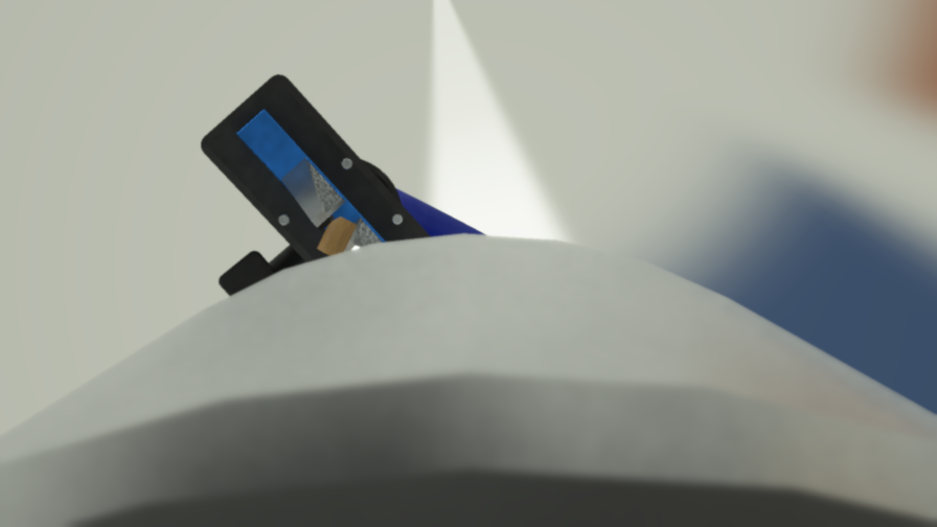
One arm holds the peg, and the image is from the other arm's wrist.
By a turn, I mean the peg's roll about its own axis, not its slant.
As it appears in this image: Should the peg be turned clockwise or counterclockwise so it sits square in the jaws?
Clockwise
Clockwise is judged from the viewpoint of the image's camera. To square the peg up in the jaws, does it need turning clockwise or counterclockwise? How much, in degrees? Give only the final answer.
22 deg clockwise
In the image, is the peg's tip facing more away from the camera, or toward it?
Toward
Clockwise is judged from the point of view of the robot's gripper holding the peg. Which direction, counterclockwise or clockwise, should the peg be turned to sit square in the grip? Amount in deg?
22 deg counterclockwise
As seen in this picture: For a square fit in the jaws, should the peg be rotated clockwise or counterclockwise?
Clockwise
